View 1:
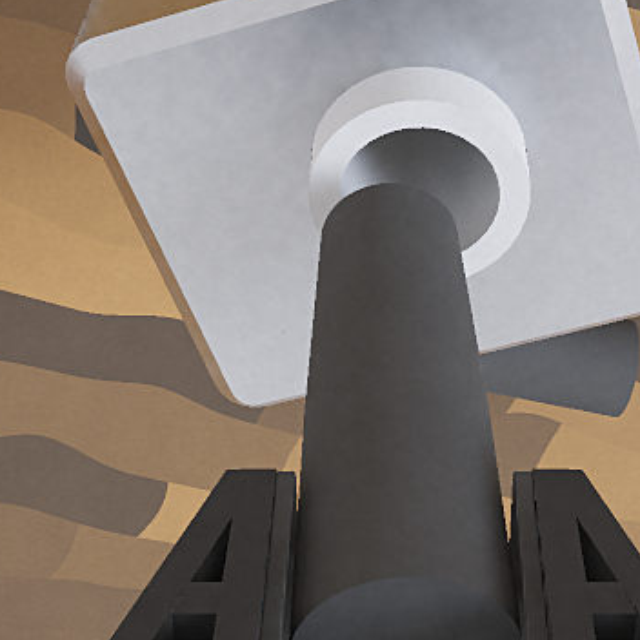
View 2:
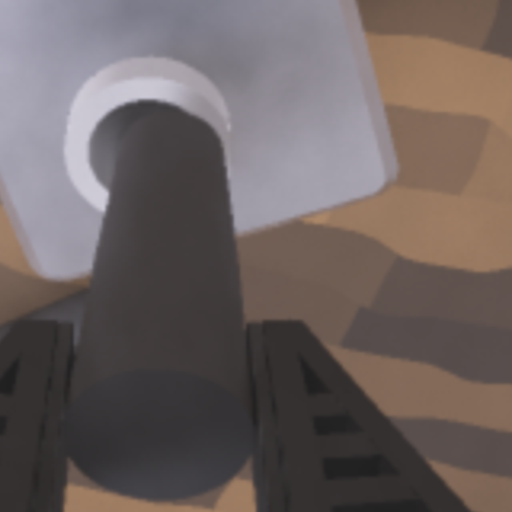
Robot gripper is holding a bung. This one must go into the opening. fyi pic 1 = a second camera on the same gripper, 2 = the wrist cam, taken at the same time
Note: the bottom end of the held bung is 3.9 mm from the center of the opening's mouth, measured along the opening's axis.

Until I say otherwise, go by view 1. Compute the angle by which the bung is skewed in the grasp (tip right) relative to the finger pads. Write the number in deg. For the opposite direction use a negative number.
-2

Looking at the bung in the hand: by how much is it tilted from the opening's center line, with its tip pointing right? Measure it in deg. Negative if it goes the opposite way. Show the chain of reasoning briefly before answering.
Tip at [389, 240]
30 mm back along its center line: [400, 507]
If it were straight, that would be at [385, 507]
The difference has a component of 14.8 px right
At about 15.66 px/mm, that's 14.8 / 15.66 = 0.9 mm
Its rear end leans asin(0.9 / 30) = 2° that way, so its tip points left
Answer: -2

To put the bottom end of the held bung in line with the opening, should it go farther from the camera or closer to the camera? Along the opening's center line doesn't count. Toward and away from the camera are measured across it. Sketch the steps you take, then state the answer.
View 1: tip at [389, 240], opening at [419, 196]
View 2: tip at [171, 157], opening at [148, 153]
Let g be the gap along the axis, d the offset away from view 1's camera, and s the offset to the right in view 1
s ≈ -2.4 mm
In view 1 it looks 3.5 mm out along the axis: 0.54 g + 0.84 d + 0.02 s = 3.5
In view 2 it looks 0.3 mm out along the axis: 0.48 g - 0.88 d + 0.02 s = 0.3
Solving: g = 3.9 mm, d = 1.7 mm
Answer: Closer

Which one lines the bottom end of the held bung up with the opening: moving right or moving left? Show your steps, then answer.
Tip at [389, 240], opening at [419, 196]
Gap along the axis ≈ 3.9 mm
Pushed straight in, it lands at [389, 214]
Its miss has a component of 29.5 px left
Scale that way ≈ 12.09 px/mm
Offset = 29.5 / 12.09 = 2.4 mm
Answer: Right
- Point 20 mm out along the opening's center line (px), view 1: [421, 349]
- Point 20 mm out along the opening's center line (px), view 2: [146, 256]
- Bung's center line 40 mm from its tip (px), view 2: [159, 418]
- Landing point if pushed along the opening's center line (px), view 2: [171, 139]

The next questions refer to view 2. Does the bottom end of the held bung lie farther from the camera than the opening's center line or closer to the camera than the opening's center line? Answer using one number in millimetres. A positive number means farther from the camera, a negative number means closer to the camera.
-1.7

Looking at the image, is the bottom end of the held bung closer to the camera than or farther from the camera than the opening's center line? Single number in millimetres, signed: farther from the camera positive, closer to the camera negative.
-1.7

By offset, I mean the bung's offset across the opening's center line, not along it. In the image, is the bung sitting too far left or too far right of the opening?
Right

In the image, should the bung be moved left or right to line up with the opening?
Left

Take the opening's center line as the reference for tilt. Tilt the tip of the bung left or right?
Left

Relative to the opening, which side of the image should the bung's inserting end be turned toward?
Left
